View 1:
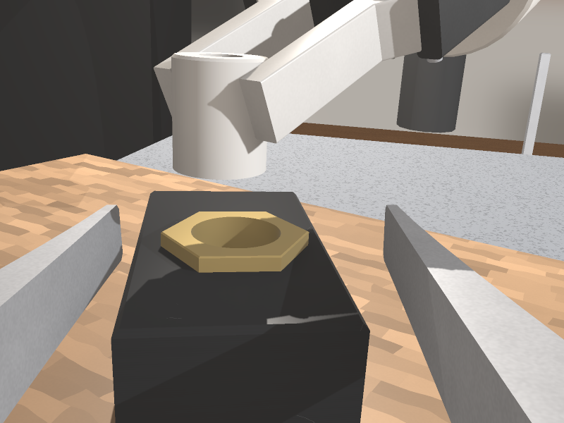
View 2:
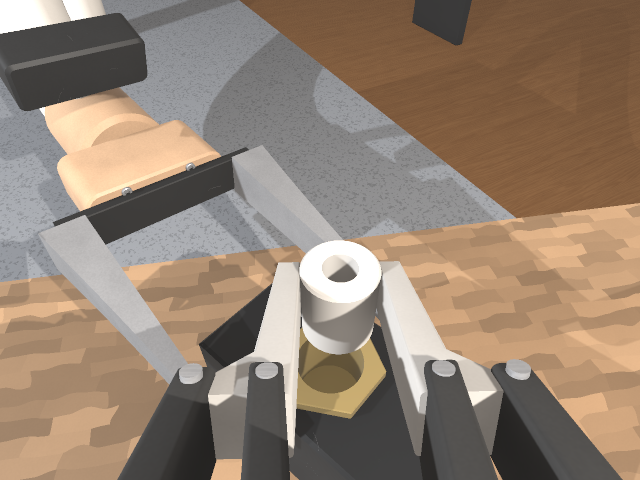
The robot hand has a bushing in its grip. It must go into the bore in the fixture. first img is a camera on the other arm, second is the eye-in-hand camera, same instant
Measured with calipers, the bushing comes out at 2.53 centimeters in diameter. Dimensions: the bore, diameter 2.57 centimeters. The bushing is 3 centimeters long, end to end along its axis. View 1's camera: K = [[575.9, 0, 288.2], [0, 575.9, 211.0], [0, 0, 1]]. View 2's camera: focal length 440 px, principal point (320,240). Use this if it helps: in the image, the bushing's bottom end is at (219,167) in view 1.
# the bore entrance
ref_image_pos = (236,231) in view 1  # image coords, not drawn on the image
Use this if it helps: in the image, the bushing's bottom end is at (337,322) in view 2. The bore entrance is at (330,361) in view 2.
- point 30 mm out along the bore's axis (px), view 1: (238,127)
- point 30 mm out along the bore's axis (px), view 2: (331,315)
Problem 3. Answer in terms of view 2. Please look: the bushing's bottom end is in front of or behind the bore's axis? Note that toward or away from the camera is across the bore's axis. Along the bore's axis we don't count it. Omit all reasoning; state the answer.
behind
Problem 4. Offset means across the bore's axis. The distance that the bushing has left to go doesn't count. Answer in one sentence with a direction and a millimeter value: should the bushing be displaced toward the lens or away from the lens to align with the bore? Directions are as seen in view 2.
It should be displaced 4.7 mm toward the lens.
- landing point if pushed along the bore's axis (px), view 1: (219,232)
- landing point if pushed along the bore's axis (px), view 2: (336,350)
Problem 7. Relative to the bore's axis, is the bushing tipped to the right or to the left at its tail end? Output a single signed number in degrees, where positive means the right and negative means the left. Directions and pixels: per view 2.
0
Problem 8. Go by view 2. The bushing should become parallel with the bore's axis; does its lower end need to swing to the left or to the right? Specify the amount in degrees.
0 degrees
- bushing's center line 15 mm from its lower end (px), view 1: (220,112)
